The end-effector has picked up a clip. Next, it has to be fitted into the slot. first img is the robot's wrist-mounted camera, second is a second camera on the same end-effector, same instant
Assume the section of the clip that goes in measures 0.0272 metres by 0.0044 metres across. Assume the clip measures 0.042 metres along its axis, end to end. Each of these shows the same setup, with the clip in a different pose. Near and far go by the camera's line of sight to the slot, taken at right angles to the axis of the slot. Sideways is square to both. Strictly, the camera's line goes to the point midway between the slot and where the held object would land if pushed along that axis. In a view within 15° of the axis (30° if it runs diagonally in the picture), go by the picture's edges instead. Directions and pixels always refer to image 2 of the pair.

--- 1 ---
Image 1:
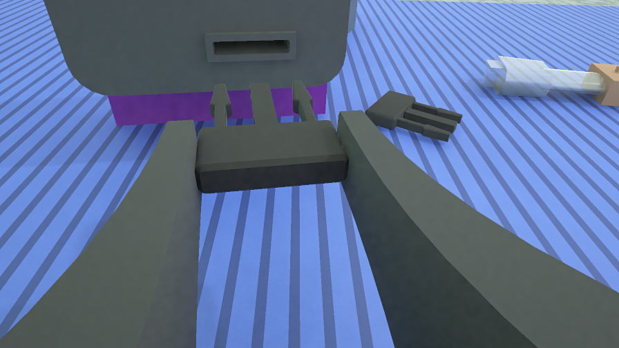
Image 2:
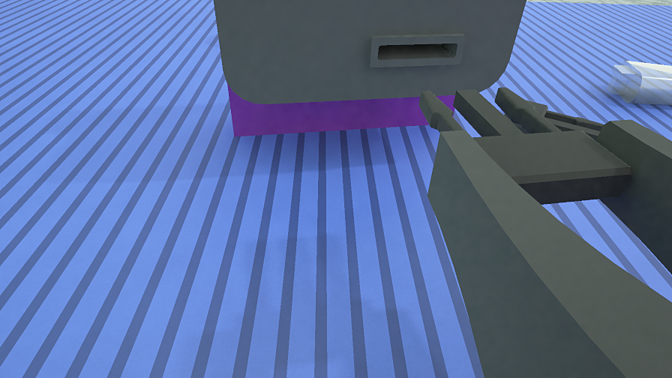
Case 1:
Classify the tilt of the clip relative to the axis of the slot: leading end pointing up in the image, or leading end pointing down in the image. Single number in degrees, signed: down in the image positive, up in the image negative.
0

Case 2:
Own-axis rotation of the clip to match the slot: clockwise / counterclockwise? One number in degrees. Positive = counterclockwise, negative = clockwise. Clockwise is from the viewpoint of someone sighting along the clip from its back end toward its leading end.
0

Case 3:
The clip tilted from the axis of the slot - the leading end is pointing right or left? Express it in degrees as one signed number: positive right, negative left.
0

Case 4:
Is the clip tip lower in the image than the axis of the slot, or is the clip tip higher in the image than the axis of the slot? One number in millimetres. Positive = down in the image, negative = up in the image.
0.0

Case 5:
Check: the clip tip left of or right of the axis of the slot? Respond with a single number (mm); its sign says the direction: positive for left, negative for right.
0.0

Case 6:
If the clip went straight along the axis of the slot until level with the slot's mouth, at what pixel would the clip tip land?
[418, 51]

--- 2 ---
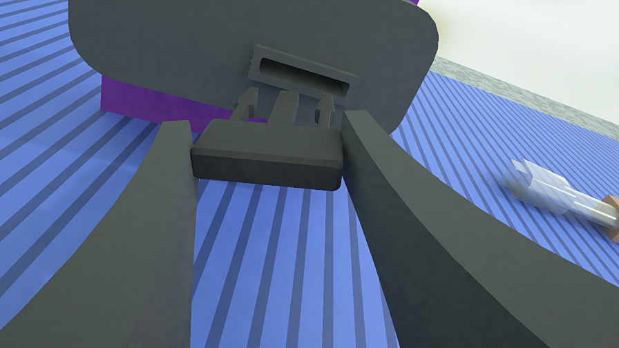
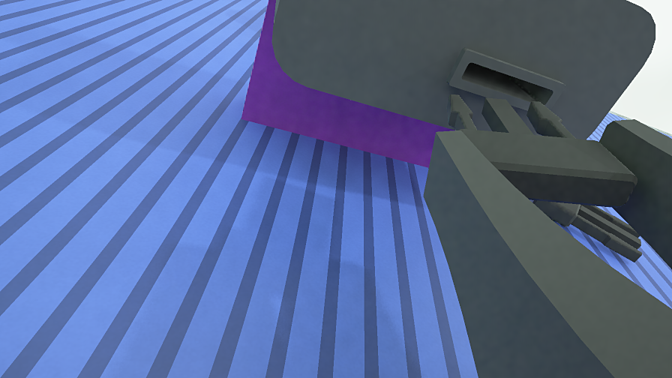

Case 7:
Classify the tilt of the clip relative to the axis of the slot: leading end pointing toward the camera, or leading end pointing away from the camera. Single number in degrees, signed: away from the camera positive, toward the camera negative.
10

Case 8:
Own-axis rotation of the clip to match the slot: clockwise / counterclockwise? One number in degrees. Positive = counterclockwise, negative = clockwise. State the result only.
-16

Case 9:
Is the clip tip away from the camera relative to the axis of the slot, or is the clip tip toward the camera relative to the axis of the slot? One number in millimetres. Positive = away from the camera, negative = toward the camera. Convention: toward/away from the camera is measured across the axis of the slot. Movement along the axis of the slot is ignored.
-1.0

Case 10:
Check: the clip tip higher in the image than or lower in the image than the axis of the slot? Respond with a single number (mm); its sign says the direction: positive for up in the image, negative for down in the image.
-6.4

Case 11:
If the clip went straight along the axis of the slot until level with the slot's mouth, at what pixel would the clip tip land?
[488, 100]

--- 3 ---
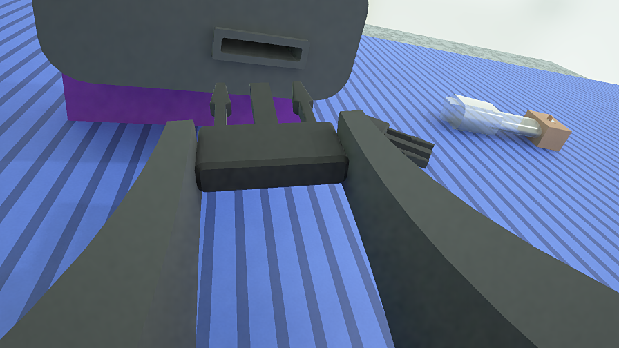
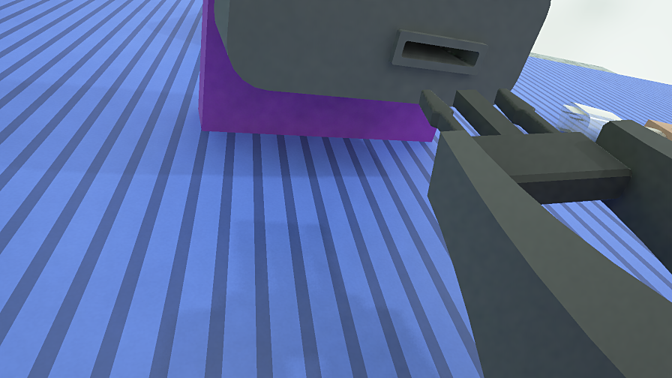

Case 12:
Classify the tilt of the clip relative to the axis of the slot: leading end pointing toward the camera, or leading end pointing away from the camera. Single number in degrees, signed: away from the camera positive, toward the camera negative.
7

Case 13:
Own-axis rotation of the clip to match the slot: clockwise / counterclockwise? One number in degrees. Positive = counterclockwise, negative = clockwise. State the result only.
-10

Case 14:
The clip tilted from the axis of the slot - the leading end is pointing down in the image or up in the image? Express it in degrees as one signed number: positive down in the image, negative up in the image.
-5

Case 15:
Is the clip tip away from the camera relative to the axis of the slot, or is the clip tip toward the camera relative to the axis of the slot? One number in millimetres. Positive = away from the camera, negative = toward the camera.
-4.0

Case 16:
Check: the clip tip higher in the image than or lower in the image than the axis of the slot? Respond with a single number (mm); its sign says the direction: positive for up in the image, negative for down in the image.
-6.3

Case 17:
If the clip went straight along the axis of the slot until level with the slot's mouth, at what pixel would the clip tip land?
[421, 67]

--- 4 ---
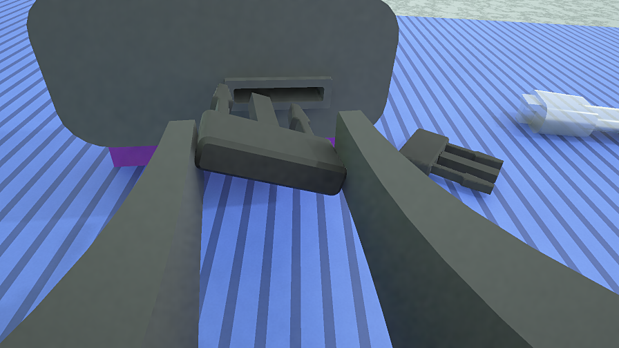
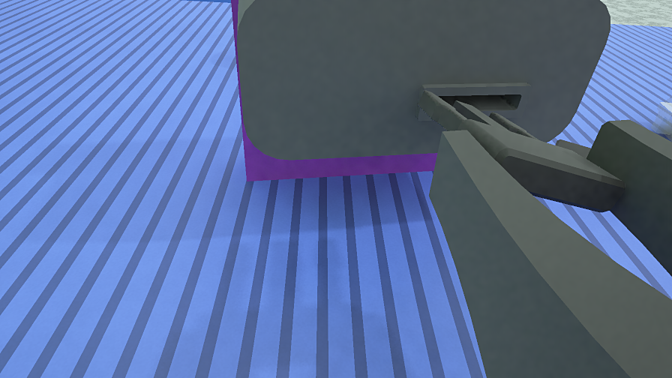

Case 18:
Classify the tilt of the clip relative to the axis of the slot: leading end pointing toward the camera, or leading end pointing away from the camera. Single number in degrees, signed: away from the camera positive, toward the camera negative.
4

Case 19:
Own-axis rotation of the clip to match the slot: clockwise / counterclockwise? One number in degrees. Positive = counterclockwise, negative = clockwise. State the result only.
17

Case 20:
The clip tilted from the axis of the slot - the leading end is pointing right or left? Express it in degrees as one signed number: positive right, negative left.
-6

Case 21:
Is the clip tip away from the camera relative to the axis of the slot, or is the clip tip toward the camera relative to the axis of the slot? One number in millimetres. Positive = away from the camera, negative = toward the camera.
-5.3

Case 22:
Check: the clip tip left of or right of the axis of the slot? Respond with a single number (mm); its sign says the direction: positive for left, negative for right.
4.1

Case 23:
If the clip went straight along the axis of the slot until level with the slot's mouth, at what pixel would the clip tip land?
[453, 103]
